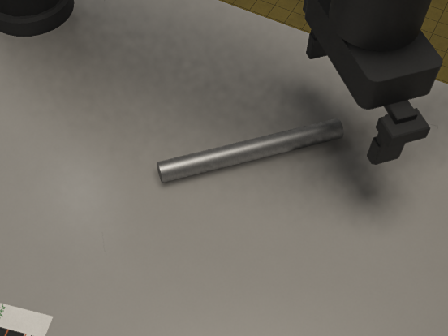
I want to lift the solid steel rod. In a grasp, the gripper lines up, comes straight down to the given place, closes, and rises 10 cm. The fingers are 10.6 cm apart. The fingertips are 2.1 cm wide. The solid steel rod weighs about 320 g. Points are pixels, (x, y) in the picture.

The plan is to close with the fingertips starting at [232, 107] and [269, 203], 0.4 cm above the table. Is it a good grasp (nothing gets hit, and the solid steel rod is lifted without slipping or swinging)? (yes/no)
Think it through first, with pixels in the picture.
Way in: clear.
The fingers overlap it by 1.4 cm from their tips.
Width at the pads: 1.8 cm
Once gripped, the pads press on it head-on.
Weight: about 320 g
Center of mass: [251, 149], 0.1 cm horizontally from the middle of where it's gripped
The pads can hold that.
Answer: yes
